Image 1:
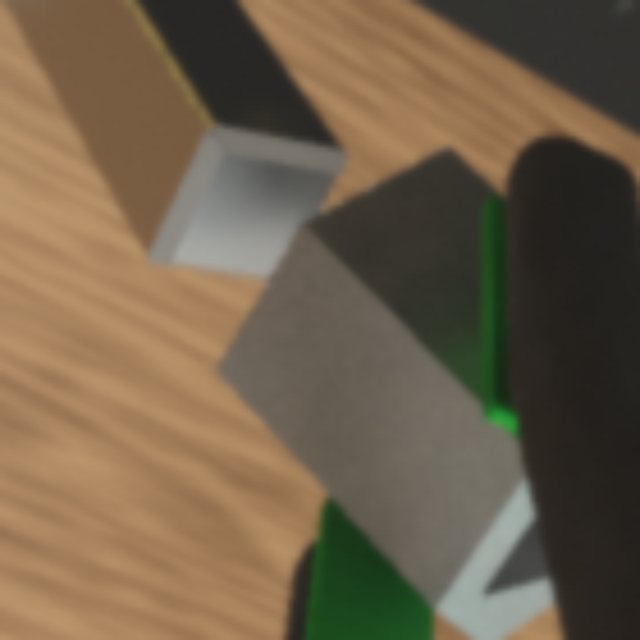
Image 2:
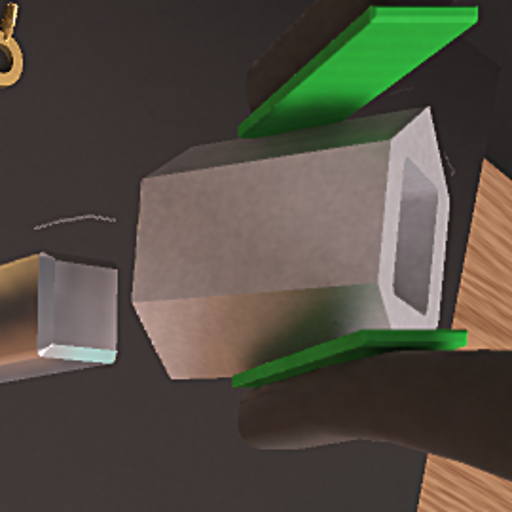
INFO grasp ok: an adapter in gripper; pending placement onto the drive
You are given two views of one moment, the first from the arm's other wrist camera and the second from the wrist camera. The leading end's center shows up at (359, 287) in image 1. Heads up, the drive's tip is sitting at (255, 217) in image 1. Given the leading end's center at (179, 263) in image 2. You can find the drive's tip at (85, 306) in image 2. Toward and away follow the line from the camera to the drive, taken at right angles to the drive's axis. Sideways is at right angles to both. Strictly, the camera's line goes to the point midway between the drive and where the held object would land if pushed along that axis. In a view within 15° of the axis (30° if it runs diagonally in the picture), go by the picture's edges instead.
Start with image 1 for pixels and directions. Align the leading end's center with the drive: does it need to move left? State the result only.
yes
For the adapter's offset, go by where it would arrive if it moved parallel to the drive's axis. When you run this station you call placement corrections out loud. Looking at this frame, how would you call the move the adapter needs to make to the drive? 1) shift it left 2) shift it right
1
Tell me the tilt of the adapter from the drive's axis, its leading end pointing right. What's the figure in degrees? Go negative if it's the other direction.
-10.1
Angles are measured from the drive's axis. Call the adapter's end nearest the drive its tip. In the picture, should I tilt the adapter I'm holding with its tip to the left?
No
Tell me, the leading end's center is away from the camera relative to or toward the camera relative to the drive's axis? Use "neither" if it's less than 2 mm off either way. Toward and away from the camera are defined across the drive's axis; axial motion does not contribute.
neither
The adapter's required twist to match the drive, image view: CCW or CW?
CCW
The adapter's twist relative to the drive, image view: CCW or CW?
CW
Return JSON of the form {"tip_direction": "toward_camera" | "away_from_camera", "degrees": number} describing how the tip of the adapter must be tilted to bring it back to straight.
{"tip_direction": "away_from_camera", "degrees": 17.7}
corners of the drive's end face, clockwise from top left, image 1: (222, 148), (342, 171), (286, 282), (167, 264)
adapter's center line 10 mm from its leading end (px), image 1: (448, 377)
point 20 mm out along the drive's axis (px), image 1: (357, 379)
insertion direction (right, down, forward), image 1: [-0.43, -0.58, 0.69]
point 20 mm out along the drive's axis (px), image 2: (218, 274)
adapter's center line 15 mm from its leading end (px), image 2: (319, 249)
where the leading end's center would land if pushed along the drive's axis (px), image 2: (100, 284)
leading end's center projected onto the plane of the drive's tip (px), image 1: (295, 191)
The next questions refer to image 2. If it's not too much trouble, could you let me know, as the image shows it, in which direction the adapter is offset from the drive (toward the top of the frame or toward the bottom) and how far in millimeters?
Toward the top of the frame, 2.1 mm
